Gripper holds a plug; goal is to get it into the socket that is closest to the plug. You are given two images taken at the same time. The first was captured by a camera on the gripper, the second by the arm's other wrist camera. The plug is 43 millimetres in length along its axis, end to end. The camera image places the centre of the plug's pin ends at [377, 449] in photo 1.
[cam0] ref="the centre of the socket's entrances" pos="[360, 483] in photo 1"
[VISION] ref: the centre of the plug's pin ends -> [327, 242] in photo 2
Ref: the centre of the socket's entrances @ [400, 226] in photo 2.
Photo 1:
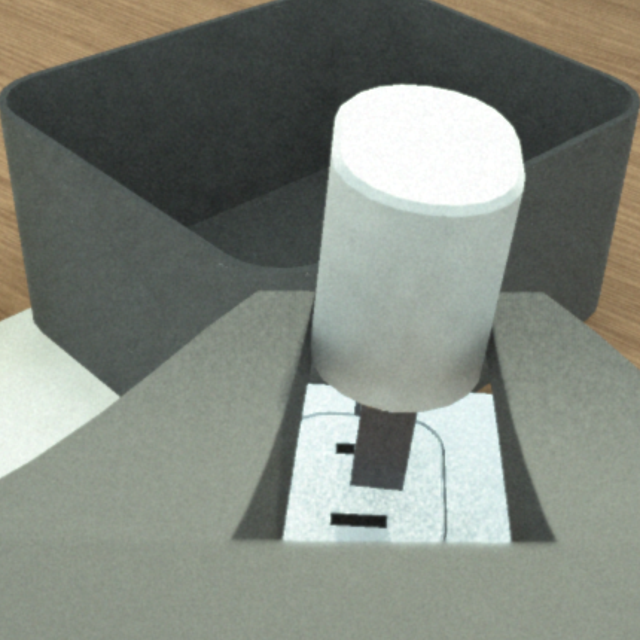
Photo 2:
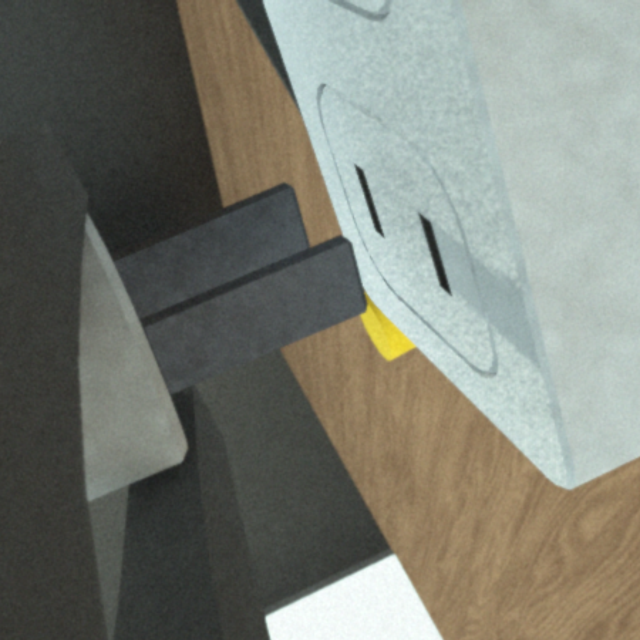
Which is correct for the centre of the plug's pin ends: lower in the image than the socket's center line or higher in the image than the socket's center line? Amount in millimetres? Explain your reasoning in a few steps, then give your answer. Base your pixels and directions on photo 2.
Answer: Tip at [327, 242], socket at [400, 226]
Gap along the axis ≈ 6.1 mm
Pushed straight in, it lands at [395, 208]
Its miss has a component of 18.7 px toward the top of the picture
Scale that way ≈ 12.31 px/mm
Offset = 18.7 / 12.31 = 1.5 mm
Answer: higher, 1.5 mm
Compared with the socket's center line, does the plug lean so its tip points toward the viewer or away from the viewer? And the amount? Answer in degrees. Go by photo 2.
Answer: away, 2 degrees
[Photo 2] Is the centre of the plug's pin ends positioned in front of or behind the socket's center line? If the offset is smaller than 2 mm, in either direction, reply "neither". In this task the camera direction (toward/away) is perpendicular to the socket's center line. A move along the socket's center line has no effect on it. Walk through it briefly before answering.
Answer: Photo 2: tip at [327, 242], socket at [400, 226]
Photo 1: tip at [377, 449], socket at [360, 483]
Let g be the gap along the axis, d the offset away from photo 2's camera, and s the offset downward in photo 2
s ≈ -1.5 mm
In photo 2 it looks 5.6 mm out along the axis: 0.97 g + 0.25 d = 5.6
In photo 1 it looks 1.8 mm across the axis (right is positive): -0.5 d - 0.87 s = 1.8
Solving: g = 6.0 mm, d = -1.0 mm
Answer: neither
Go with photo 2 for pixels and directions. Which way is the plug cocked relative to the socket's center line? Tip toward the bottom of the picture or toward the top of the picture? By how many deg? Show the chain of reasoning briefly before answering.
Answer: Tip at [327, 242]
20 mm back along its center line: [100, 337]
If it were straight, that would be at [106, 351]
The difference has a component of 15.4 px toward the top of the picture
At about 12.3 px/mm, that's 15.4 / 12.3 = 1.3 mm
Its rear end leans asin(1.3 / 20) = 4° that way, so its tip points toward the bottom of the picture
Answer: down, 4 degrees
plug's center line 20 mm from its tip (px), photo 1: [399, 320]
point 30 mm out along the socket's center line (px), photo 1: [372, 290]
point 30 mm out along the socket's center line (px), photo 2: [72, 389]
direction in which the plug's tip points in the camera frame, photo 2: [0.92, -0.39, 0.00]
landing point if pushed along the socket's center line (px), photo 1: [374, 484]
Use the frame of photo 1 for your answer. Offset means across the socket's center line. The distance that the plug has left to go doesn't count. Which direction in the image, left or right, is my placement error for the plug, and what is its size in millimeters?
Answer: Right, 1.8 mm
